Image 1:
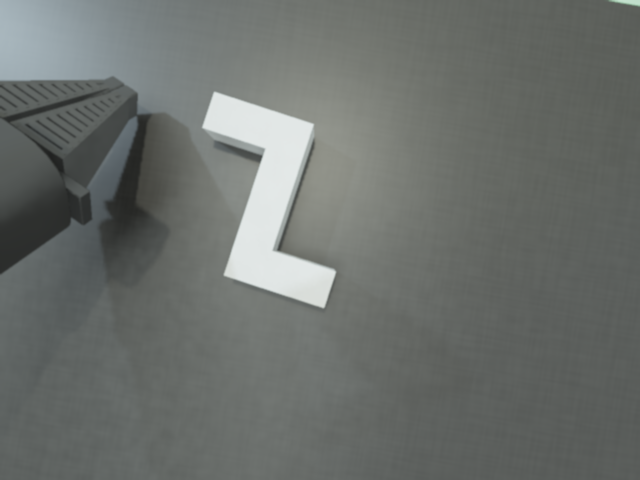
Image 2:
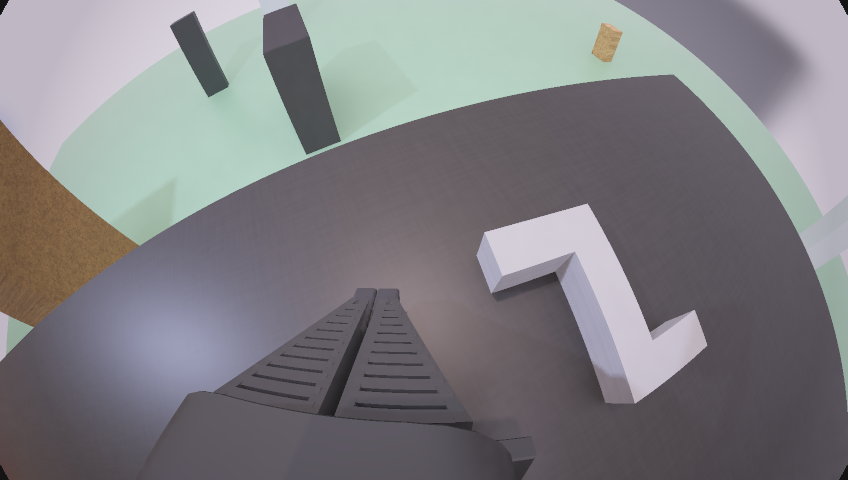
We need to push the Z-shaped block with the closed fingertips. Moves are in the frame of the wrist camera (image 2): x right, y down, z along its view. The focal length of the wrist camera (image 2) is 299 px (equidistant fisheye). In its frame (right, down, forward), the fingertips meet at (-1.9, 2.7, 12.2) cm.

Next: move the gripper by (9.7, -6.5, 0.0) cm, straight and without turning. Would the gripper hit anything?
Yes

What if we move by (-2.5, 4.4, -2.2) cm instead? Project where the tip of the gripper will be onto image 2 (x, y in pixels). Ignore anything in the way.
(314, 416)

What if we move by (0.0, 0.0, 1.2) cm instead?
(383, 299)

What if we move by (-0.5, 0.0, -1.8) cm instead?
(358, 315)
